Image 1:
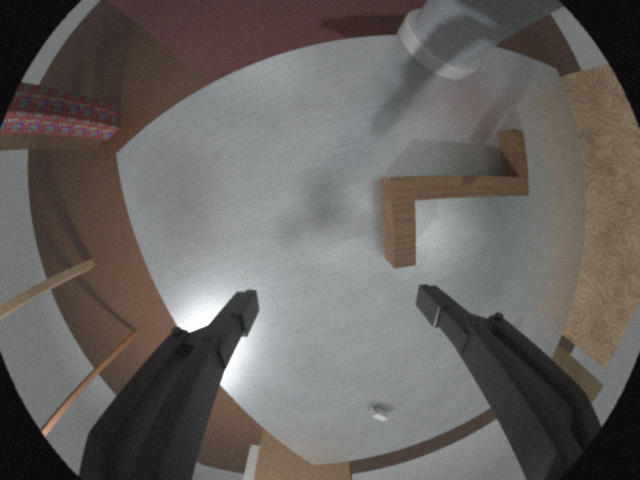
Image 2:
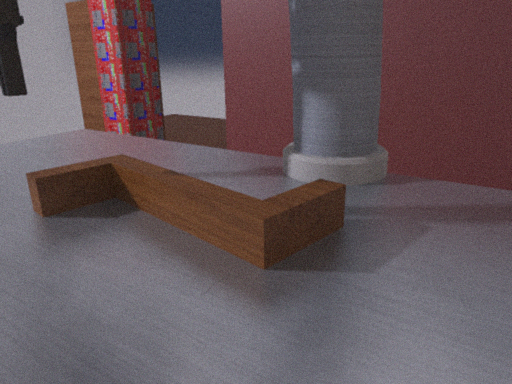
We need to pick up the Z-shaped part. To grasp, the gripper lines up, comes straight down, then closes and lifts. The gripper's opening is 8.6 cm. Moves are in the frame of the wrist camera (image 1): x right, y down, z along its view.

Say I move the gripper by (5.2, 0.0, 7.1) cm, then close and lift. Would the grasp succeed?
No.

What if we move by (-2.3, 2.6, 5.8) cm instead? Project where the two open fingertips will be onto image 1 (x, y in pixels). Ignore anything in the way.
(253, 309) and (357, 308)

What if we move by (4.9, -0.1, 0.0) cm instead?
(350, 299) and (479, 285)

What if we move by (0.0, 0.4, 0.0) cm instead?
(258, 307) and (416, 301)

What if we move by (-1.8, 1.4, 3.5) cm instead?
(248, 304) and (369, 303)
